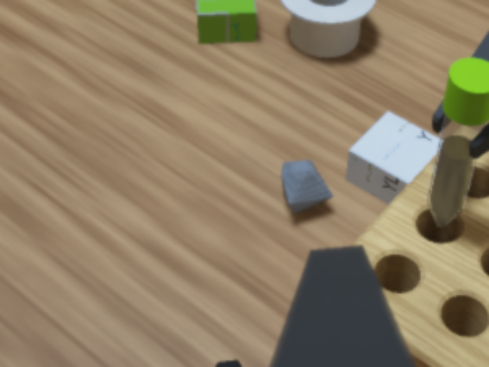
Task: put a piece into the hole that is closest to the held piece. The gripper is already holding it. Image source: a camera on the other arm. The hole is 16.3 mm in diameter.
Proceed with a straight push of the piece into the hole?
Yes. It's lined up and straight, so push it straight in.
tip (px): (440, 223)
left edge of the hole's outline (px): (416, 217)
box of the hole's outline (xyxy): [416, 205, 460, 241]
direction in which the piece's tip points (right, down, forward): [-0.05, 0.72, 0.69]
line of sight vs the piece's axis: 40 deg
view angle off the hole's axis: 40 deg
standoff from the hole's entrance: 0.0 cm
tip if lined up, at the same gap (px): (438, 223)
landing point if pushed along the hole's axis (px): (440, 224)
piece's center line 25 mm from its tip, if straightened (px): (451, 177)
